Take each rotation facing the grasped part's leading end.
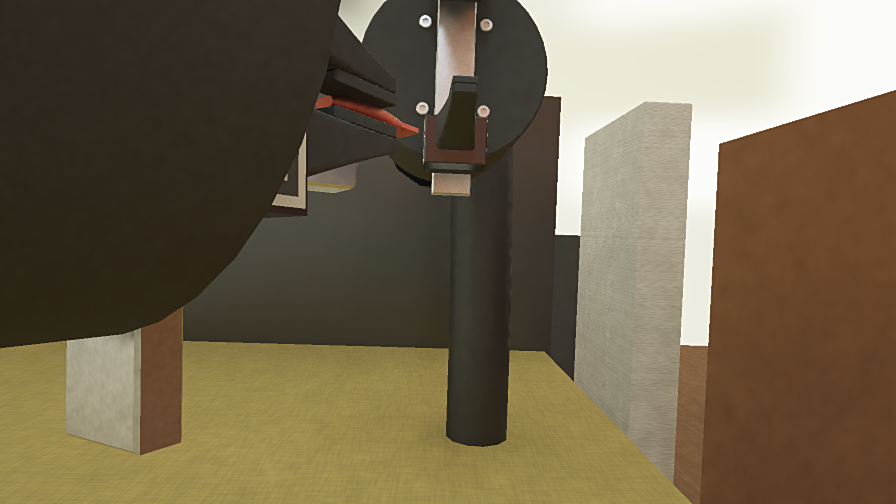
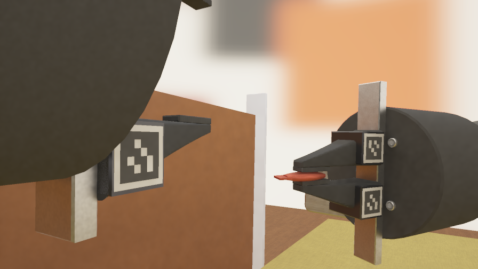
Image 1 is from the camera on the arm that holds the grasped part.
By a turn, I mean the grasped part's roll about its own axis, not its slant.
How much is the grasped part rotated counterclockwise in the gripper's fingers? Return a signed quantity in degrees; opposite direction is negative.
-7
